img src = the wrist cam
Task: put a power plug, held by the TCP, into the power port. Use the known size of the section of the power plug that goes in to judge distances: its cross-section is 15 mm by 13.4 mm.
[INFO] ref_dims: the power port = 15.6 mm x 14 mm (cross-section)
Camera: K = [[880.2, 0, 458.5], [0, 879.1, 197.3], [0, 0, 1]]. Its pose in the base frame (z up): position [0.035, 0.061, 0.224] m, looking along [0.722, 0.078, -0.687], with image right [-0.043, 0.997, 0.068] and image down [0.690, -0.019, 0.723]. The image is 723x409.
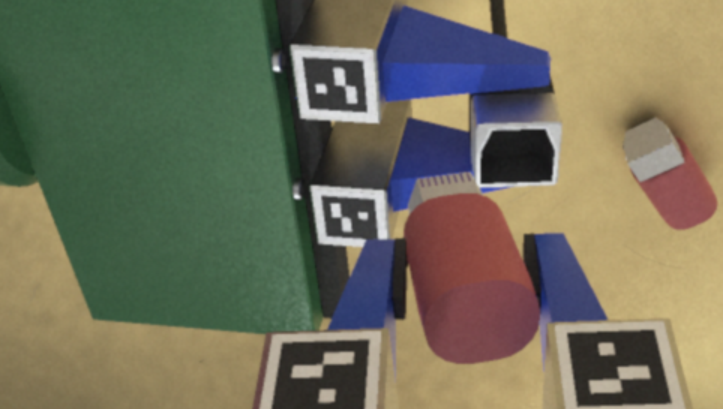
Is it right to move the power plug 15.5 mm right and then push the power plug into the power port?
Not yet. Swing the power plug's rear end 8° left and 10° away from the camera, pivoting on its tip. Roll it 2° clockwise, as seen from its rear end. Then make that move, and push it straight in.

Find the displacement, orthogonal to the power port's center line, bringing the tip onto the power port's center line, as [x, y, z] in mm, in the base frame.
[-1.8, 15.4, 0.2]

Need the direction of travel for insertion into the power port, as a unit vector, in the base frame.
[0.12, 0.03, -0.99]

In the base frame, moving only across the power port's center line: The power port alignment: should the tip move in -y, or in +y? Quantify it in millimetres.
+y, 15.4 mm
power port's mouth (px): (517, 156)
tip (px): (446, 204)
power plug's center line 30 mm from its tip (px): (472, 290)
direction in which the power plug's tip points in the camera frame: [-0.16, -0.47, 0.87]
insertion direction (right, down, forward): [-0.05, -0.64, 0.77]
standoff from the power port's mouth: 13.5 mm
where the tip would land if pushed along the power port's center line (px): (443, 163)
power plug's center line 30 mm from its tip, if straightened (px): (452, 317)
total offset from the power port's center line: 15.5 mm
